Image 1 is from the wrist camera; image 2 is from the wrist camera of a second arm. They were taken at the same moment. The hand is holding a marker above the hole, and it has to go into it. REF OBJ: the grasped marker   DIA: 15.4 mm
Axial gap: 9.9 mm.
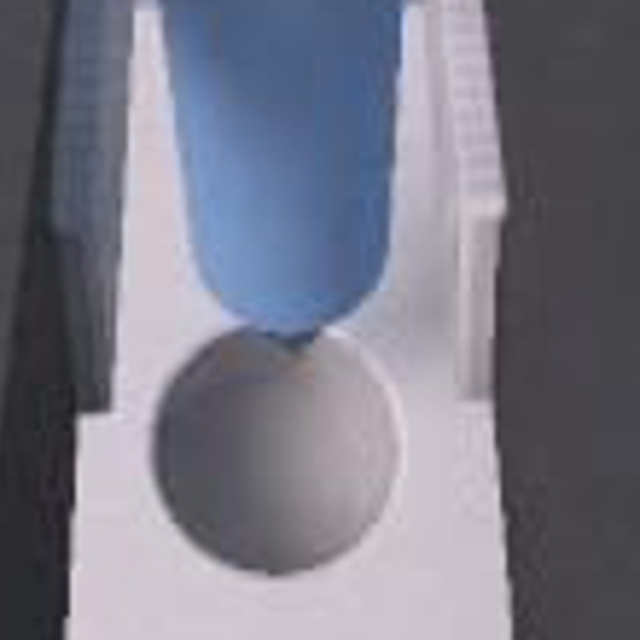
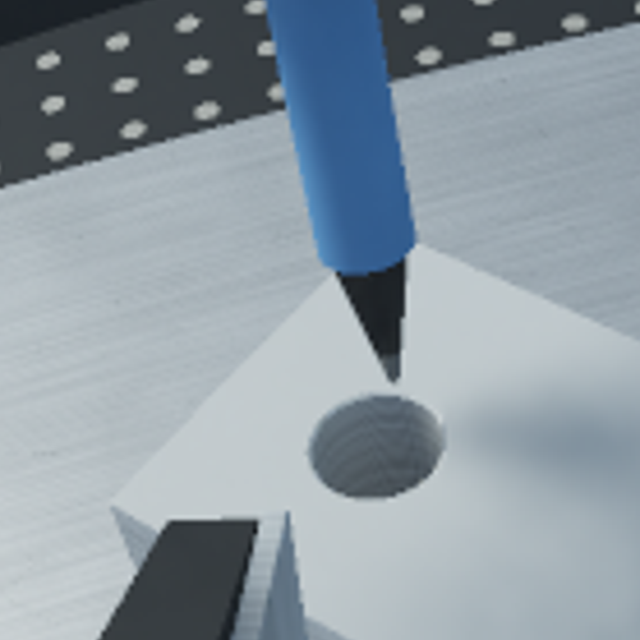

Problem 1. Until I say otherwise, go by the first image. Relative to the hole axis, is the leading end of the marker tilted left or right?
right
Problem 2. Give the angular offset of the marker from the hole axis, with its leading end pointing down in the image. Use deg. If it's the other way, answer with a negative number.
6
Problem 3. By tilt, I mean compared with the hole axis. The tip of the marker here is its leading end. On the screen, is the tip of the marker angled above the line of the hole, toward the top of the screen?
No
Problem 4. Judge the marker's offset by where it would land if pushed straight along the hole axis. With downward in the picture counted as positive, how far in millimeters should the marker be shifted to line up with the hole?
+6.2 mm
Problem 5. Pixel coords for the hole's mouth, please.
(278, 443)
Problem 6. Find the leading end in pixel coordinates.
(294, 350)
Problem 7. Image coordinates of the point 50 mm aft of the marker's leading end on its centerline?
(285, 116)
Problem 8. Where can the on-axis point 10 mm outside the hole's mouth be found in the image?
(291, 422)
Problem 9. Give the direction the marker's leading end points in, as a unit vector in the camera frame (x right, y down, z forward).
[-0.02, 0.53, 0.85]
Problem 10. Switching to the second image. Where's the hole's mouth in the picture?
(377, 444)
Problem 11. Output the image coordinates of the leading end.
(394, 381)
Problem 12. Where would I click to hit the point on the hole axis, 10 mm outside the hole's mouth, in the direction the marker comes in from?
(368, 404)
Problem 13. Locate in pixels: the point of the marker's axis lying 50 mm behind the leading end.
(342, 116)
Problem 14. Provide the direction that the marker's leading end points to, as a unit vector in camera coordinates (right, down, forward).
[0.05, 0.71, 0.70]
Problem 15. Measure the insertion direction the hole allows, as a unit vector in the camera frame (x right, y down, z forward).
[0.01, 0.59, 0.81]
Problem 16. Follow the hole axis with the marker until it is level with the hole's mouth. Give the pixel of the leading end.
(402, 421)
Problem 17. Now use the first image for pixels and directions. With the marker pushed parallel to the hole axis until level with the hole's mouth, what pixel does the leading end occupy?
(281, 373)
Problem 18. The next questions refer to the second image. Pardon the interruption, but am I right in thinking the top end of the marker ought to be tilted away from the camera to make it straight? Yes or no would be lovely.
No
